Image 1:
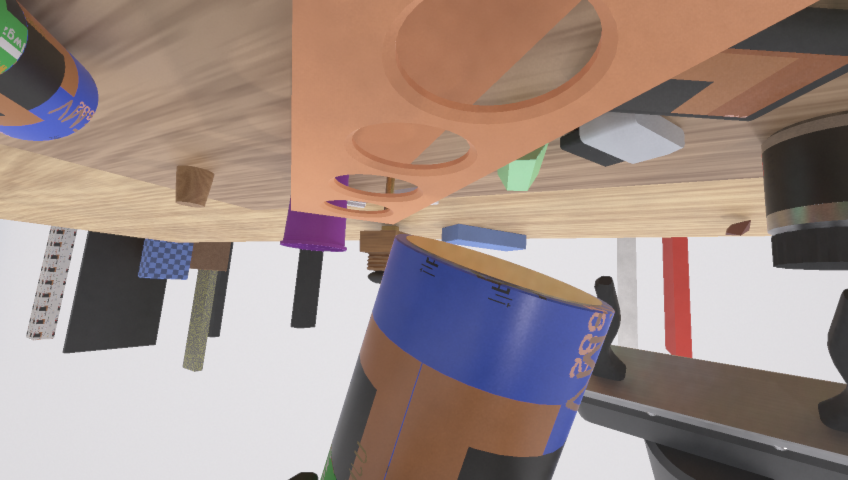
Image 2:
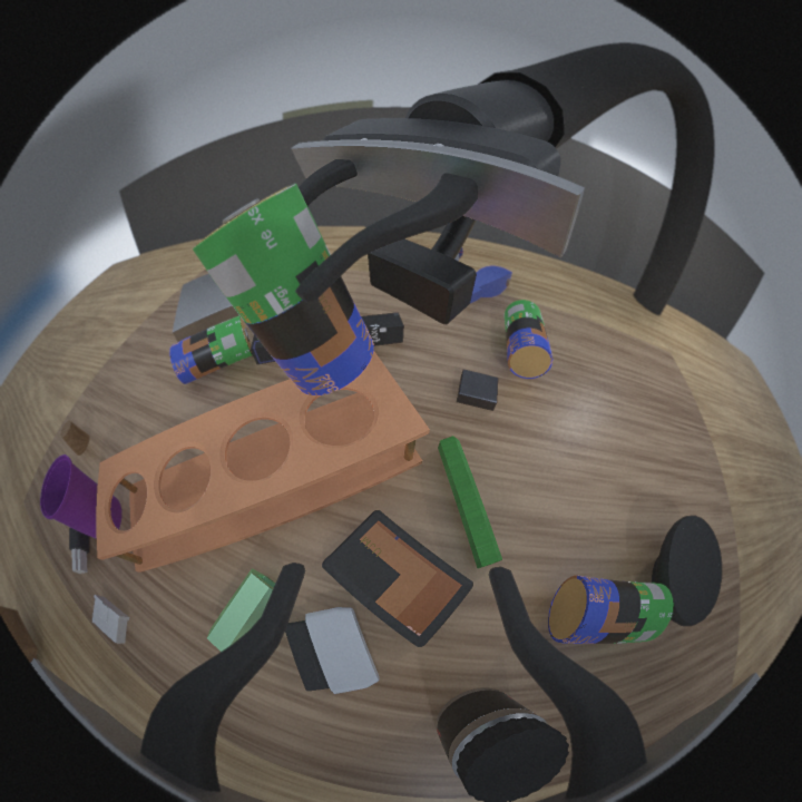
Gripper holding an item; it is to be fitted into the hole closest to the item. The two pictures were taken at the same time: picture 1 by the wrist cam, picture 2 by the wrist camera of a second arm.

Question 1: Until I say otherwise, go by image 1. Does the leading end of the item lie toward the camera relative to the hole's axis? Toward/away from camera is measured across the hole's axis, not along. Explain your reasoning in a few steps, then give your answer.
Image 1: leading end at x=498, y=265, hole at x=491, y=71
Image 2: leading end at x=333, y=360, hole at x=338, y=412
Let g be the gap along the axis, d the offset away from image 1's camera, and s the offset to the right in image 1
s ≈ 2.3 mm
In image 1 it looks 26.8 mm out along the axis: 0.82 g + 0.57 d - 0.01 s = 26.8
In image 2 it looks 19.1 mm out along the axis: 0.61 g - 0.54 d - 0.58 s = 19.1
Solving: g = 33.1 mm, d = -0.5 mm
Answer: yes
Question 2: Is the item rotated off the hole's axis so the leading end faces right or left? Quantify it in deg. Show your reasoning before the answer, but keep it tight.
Leading end at x=498, y=265
30 mm back along its center line: x=439, y=440
If it were straight, that would be at x=490, y=477
The difference has a component of 55.0 px left
At about 6.71 px/mm, that's 55.0 / 6.71 = 8.2 mm
Its rear end leans asin(8.2 / 30) = 16° that way, so its leading end points right
Answer: 16 degrees right
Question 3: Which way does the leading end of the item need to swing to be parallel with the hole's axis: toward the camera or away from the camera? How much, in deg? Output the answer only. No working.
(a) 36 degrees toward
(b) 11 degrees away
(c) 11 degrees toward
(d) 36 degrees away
b
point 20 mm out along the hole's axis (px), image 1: x=486, y=184
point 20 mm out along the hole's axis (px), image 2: x=331, y=383
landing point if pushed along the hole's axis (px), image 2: x=343, y=413
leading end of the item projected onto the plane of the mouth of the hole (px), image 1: x=506, y=67
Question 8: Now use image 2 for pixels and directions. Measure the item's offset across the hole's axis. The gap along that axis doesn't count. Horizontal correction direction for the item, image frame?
left
